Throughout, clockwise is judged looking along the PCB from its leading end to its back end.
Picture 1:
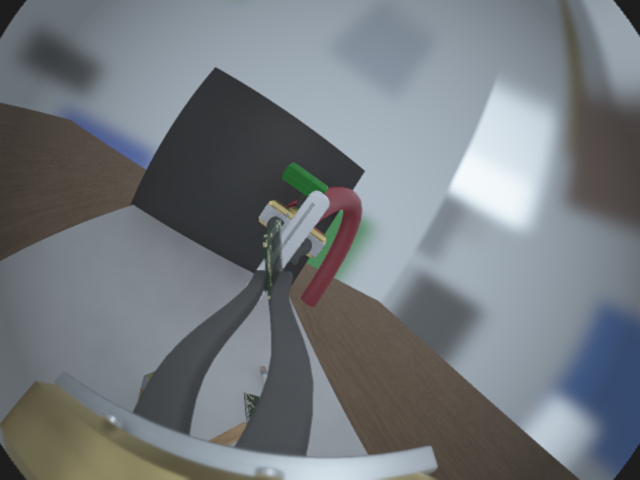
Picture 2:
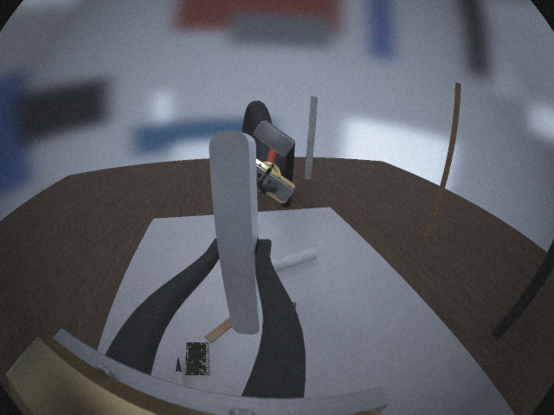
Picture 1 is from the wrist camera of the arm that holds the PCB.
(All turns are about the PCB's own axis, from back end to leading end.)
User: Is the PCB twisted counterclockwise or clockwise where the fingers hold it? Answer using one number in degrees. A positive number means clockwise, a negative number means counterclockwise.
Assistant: 0
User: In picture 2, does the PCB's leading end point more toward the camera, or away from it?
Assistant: toward
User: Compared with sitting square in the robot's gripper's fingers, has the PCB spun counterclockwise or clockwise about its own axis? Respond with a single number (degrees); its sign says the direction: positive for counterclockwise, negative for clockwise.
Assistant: 0
